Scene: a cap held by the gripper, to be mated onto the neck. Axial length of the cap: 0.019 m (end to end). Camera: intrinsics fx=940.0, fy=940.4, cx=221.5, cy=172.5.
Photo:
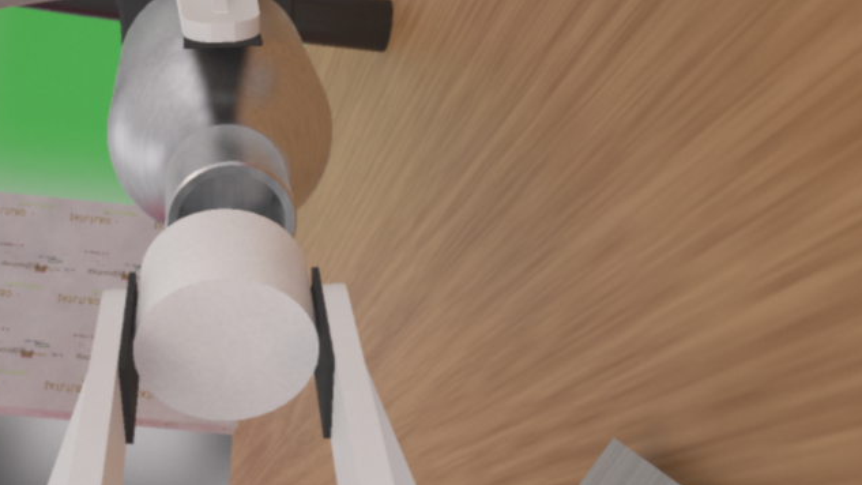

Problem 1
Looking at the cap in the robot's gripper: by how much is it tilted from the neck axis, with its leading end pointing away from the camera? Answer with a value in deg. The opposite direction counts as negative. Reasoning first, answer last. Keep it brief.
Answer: Leading end at [224, 278]
10 mm back along its center line: [225, 315]
If it were straight, that would be at [227, 308]
The difference has a component of 6.5 px further from the camera
At about 5.29 px/mm, that's 6.5 / 5.29 = 1.2 mm
Its tail end leans asin(1.2 / 10) = 7° that way, so its leading end points nearer to the camera
Final answer: -7

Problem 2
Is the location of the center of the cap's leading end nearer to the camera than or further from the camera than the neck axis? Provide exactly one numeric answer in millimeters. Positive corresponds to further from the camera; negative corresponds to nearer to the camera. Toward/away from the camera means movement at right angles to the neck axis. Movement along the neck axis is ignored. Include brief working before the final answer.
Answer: Leading end at [224, 278], neck at [231, 223]
Gap along the axis ≈ 10.9 mm
Pushed straight on, it lands at [221, 248]
Its miss has a component of 23.7 px further from the camera
Scale that way ≈ 4.91 px/mm
Offset = 23.7 / 4.91 = 4.8 mm
Final answer: 4.8

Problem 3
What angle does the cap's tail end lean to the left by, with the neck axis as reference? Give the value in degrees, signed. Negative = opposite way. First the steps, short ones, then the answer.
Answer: Leading end at [224, 278]
10 mm back along its center line: [225, 315]
If it were straight, that would be at [227, 308]
The difference has a component of 2.6 px to the left
At about 6.14 px/mm, that's 2.6 / 6.14 = 0.4 mm
Its tail end leans asin(0.4 / 10) = 2° that way, so its leading end points to the right
Final answer: 2
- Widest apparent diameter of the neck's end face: 127 px
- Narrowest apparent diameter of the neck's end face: 113 px
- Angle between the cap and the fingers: 0°
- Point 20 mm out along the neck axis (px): [238, 278]
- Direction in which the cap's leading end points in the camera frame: [-0.01, -0.51, 0.86]
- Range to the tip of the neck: 17.0 cm
